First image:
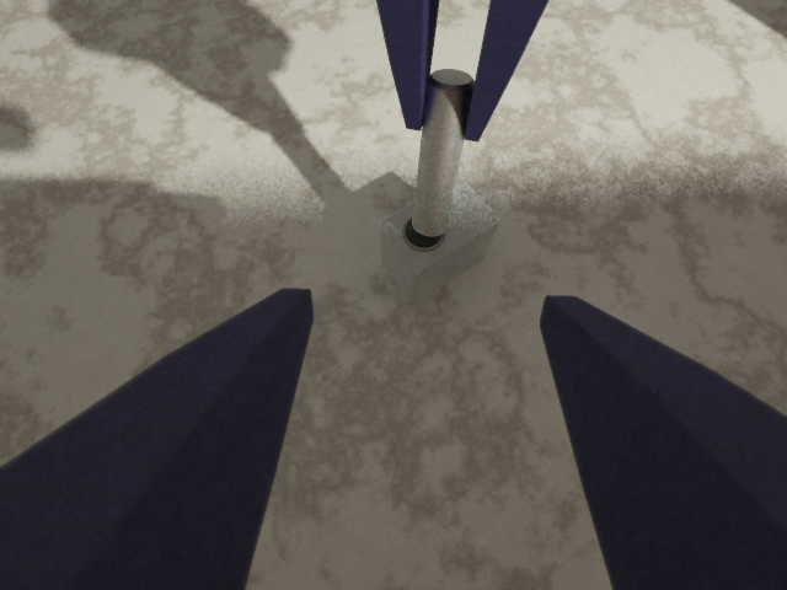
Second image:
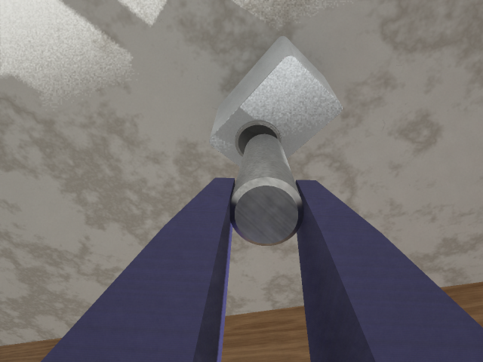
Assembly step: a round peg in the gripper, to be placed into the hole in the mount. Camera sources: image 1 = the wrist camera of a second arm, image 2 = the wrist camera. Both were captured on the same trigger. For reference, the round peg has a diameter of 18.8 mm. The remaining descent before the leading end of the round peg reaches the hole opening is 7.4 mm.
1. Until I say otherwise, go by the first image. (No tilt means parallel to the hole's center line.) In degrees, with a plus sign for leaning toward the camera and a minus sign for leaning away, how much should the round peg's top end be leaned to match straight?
+19°
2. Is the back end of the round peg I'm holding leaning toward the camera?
No.
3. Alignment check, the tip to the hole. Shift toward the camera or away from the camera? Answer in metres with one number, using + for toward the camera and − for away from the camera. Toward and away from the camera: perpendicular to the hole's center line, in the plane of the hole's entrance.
-0.0015
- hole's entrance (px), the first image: (423, 231)
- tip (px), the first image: (429, 226)
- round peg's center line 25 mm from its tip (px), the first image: (435, 186)
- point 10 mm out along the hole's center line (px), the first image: (425, 221)
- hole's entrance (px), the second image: (257, 143)
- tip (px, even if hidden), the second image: (263, 152)
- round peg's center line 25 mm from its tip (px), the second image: (264, 165)
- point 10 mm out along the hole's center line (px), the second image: (257, 153)
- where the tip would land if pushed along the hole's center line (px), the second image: (263, 145)
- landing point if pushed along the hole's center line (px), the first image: (428, 234)
